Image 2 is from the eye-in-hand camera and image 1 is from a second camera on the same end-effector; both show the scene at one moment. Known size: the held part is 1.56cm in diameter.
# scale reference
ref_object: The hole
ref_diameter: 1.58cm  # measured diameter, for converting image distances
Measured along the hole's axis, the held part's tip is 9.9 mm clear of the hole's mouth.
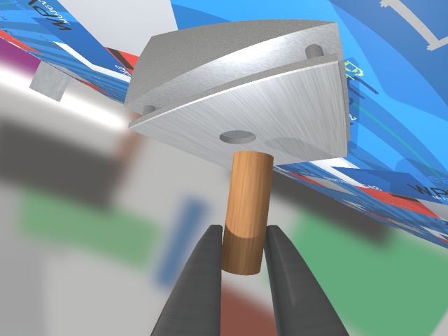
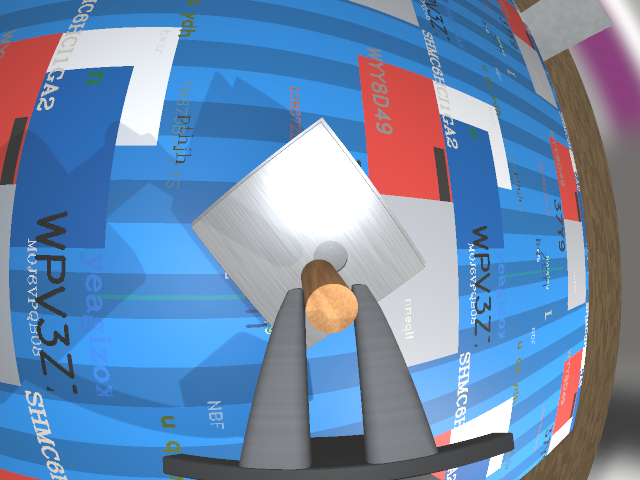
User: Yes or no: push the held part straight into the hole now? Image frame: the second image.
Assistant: No. Swing the held part's rear end 6° left and 4° to the far side, pivoting on its tip. Shift the held part 0.0057 m right and 0.0060 m to the near side. Then slide it straight in.
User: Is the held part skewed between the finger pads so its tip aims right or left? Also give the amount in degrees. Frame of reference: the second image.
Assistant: left, 6°
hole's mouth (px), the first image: (237, 137)
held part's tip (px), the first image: (253, 156)
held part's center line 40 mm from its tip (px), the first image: (241, 259)
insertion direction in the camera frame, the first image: [0.03, -0.97, 0.24]
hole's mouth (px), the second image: (330, 257)
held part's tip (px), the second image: (318, 276)
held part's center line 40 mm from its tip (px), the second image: (330, 305)
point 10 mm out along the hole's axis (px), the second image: (331, 263)
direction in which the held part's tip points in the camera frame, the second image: [-0.09, -0.10, 0.99]
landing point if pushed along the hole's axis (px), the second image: (318, 270)
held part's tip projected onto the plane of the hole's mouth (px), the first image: (253, 132)
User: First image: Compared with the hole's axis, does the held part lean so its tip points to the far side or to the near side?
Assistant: near side
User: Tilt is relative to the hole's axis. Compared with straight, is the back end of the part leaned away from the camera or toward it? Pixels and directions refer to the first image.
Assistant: Away from the camera
